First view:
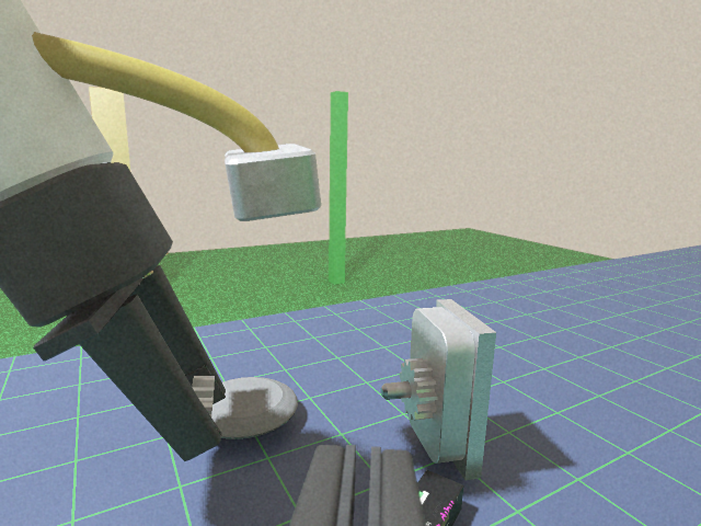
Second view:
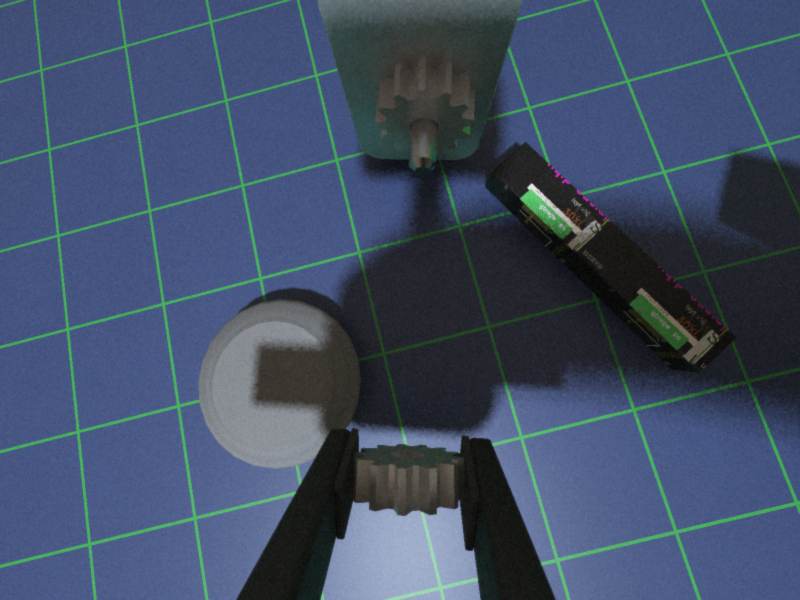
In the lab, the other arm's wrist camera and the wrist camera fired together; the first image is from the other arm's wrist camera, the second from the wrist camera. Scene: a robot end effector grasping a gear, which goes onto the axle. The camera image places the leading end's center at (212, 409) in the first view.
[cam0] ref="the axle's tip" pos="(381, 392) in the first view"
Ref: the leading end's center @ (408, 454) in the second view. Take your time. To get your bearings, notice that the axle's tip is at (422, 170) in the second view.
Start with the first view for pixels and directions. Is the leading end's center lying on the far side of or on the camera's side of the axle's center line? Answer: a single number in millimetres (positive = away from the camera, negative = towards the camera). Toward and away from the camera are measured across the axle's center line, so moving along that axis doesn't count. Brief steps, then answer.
The first view: leading end at (212, 409), axle at (381, 392)
The second view: leading end at (408, 454), axle at (422, 170)
Let g be the gap along the axis, d the offset away from the first view's camera, and s the offset downward in the first view
s ≈ 0.3 mm
In the first view it looks 81.3 mm out along the axis: 0.97 g + 0.26 d = 81.3
In the second view it looks -0.6 mm across the axis (right is positive): -0.85 d + 0.53 s = -0.6
Solving: g = 83.6 mm, d = 0.9 mm
Answer: 0.9
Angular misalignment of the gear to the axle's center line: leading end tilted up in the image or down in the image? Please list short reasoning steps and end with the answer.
Leading end at (212, 409)
10 mm back along its center line: (190, 409)
If it were straight, that would be at (190, 411)
The difference has a component of 1.8 px up in the image
At about 2.22 px/mm, that's 1.8 / 2.22 = 0.8 mm
Its rear end leans asin(0.8 / 10) = 5° that way, so its leading end points down in the image
Answer: Down
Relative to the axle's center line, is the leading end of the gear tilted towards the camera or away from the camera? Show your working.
If it were straight, the gear would be seen about 95° from end-on
It's seen about 90° from end-on
Its rear end leans 95 - 90 = 5° towards the camera, so its leading end points away from the camera
Answer: Away
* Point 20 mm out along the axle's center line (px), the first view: (343, 395)
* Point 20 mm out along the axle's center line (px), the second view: (419, 232)
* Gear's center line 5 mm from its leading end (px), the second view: (407, 474)
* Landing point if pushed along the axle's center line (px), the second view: (420, 171)
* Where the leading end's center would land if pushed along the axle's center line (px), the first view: (381, 392)
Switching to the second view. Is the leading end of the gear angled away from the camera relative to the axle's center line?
Yes
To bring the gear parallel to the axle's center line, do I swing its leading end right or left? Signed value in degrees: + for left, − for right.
-2
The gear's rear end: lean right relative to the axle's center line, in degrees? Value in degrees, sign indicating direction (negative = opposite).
2
